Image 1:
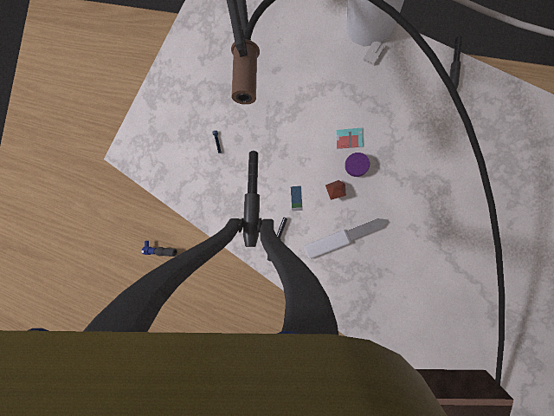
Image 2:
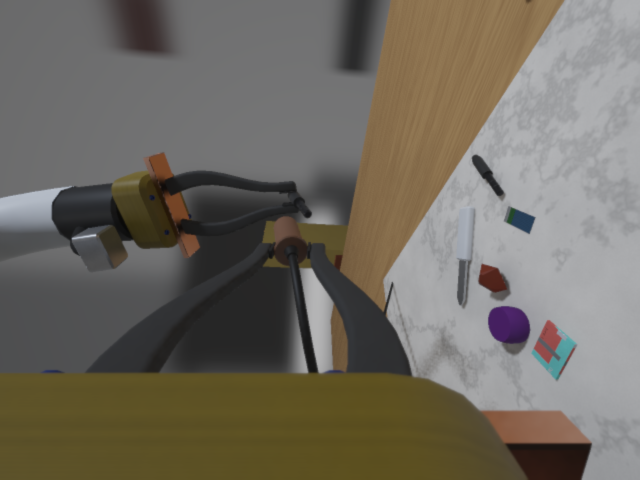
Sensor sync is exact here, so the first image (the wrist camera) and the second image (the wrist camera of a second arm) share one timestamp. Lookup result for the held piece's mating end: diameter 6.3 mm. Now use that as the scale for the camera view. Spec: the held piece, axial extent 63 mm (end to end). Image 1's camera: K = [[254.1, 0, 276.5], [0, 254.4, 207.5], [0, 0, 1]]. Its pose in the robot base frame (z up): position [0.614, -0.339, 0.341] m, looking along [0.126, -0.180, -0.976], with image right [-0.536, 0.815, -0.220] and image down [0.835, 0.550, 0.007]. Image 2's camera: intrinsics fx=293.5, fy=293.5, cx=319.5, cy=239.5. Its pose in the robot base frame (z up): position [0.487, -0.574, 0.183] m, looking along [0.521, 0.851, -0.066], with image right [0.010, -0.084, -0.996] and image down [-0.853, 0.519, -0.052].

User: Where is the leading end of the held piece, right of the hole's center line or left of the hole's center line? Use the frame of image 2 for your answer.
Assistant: right
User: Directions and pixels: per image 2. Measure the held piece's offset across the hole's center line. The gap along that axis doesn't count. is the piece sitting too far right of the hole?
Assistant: yes
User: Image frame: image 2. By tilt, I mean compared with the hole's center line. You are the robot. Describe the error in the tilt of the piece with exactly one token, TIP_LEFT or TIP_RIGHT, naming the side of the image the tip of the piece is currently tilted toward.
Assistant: TIP_RIGHT
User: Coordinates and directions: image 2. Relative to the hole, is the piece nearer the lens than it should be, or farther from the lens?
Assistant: Farther
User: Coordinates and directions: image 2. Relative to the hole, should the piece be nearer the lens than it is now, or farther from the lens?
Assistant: Nearer
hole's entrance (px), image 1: (243, 97)
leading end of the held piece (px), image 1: (253, 152)
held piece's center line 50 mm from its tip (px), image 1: (251, 226)
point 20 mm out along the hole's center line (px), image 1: (242, 128)
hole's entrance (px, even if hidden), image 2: (285, 227)
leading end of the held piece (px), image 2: (308, 214)
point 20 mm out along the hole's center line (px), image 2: (283, 216)
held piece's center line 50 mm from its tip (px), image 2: (294, 196)
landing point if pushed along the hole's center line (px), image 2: (314, 229)
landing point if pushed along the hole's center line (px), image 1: (254, 112)
